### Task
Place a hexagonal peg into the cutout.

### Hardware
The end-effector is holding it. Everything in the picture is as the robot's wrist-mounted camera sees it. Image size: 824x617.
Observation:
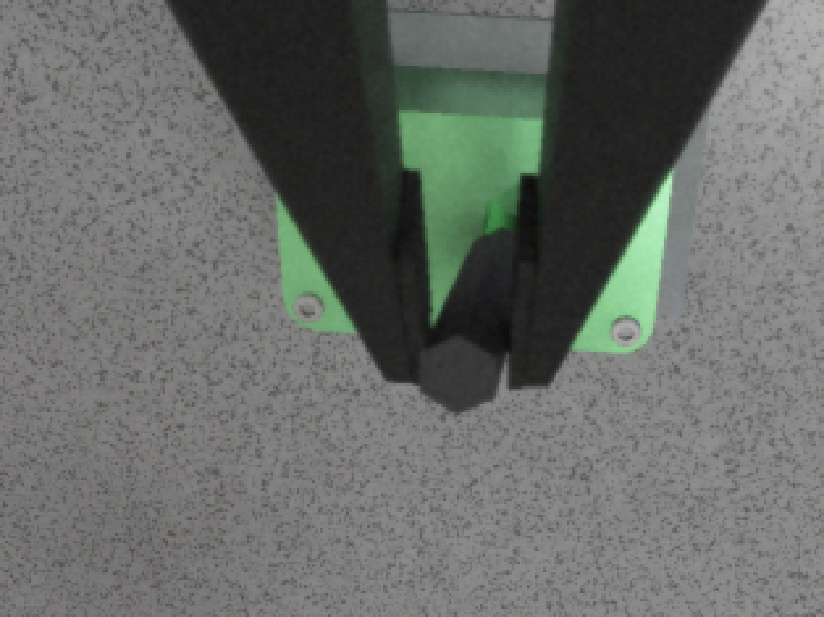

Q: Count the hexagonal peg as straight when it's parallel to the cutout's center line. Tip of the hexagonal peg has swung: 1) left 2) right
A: 2

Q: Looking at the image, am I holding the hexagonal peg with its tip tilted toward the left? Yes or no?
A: No

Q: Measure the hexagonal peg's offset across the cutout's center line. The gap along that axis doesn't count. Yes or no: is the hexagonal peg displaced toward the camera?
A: No

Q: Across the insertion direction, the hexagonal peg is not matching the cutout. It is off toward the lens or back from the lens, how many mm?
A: Back from the lens, 3.3 mm.

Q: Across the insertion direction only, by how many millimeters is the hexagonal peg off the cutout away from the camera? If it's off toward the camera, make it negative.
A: +3.3 mm

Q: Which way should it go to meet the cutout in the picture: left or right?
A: Right

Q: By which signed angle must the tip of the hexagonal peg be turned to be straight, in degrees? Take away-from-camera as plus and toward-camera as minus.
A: -2°

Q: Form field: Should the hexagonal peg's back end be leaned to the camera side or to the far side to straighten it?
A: The back end should be leaned 2° to the far side.
